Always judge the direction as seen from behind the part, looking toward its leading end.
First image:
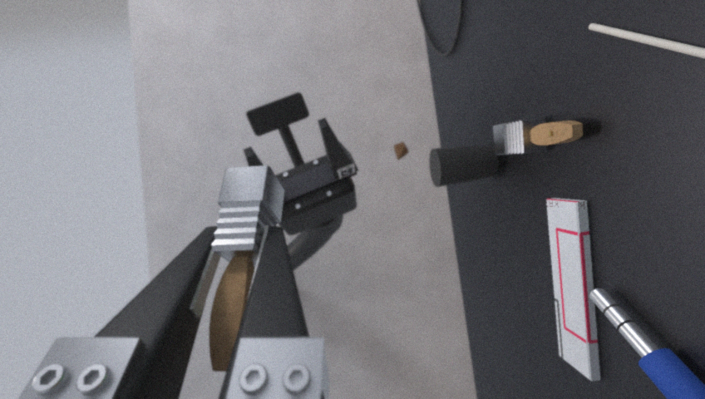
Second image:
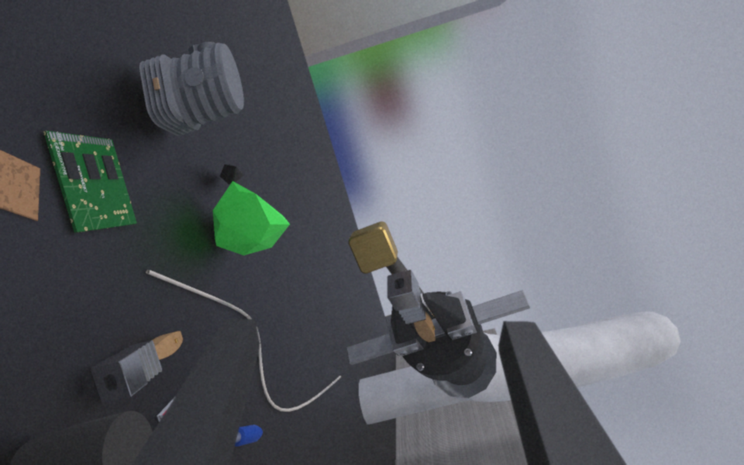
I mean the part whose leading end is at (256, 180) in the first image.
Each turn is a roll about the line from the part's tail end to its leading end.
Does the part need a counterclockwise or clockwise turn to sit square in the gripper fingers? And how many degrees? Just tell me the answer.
clockwise, 7°
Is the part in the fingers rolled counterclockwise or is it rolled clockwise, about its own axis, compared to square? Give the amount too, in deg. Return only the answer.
counterclockwise, 7°
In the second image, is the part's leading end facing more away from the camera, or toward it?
toward
